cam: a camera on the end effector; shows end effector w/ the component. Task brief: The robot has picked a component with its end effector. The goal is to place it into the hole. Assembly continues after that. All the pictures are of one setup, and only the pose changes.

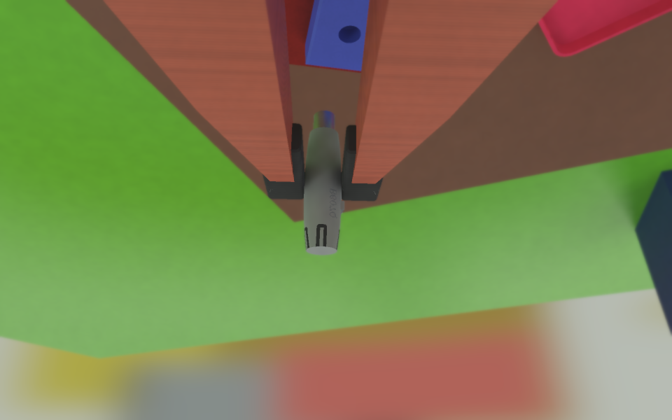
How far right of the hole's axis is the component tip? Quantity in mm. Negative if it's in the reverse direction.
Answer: -9
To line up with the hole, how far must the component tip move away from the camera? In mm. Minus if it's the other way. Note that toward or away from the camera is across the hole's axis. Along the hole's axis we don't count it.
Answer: -1
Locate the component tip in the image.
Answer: (324, 116)

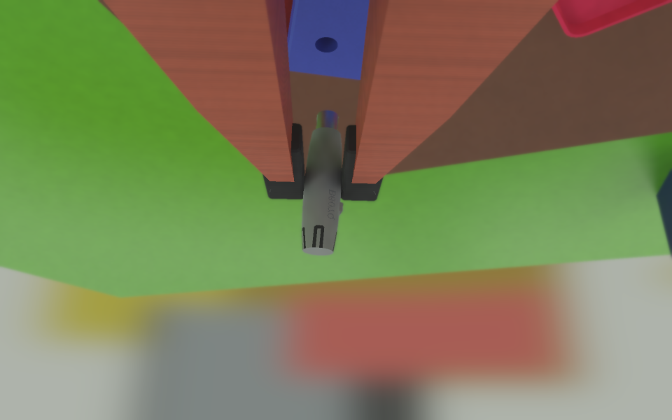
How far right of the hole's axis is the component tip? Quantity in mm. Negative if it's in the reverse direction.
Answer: 1
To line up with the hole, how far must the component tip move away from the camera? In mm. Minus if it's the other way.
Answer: 2
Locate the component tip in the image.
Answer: (327, 115)

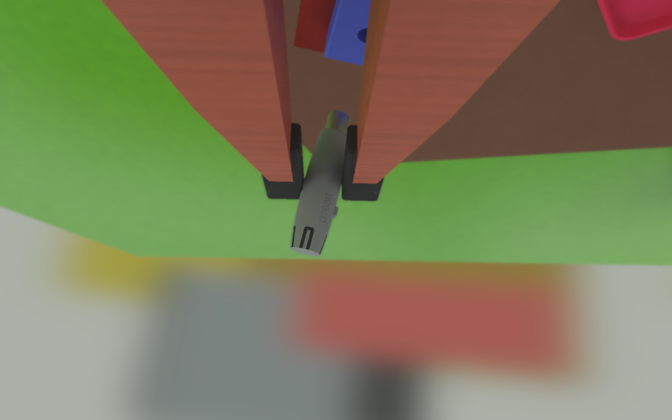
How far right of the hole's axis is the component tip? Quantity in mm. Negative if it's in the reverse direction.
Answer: -6
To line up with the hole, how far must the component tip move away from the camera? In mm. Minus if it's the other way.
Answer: 2
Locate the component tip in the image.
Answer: (339, 116)

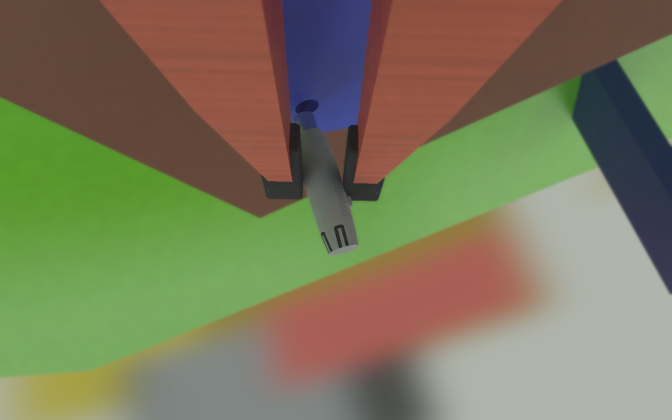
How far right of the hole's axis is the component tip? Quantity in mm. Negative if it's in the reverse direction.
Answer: -2
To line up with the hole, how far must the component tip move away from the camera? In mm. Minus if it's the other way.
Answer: 0
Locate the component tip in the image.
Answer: (303, 116)

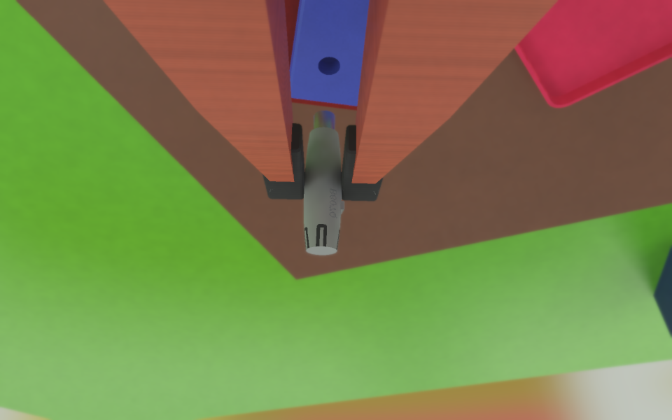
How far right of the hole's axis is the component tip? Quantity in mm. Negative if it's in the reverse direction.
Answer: -2
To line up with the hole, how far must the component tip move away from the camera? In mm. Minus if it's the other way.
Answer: 1
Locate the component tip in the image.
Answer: (324, 116)

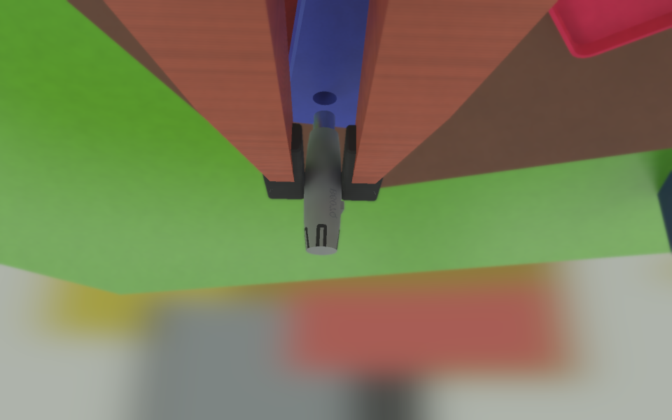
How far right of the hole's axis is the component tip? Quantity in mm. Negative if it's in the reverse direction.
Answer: 0
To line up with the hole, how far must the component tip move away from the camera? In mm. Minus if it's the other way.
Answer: 0
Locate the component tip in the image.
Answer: (324, 116)

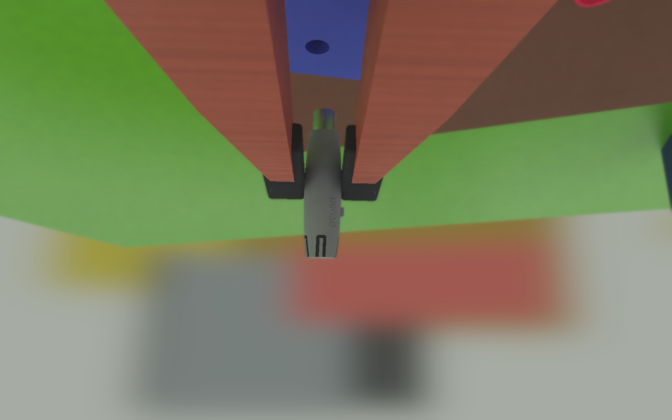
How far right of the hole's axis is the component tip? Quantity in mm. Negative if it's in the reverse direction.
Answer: 3
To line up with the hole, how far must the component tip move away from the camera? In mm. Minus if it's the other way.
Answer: 1
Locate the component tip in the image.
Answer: (324, 112)

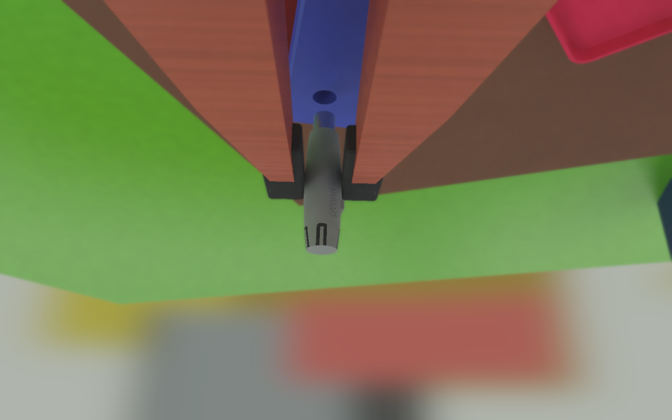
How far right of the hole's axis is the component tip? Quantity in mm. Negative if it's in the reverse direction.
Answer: 0
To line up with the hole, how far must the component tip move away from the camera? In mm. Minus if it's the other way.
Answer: 0
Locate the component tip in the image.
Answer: (324, 116)
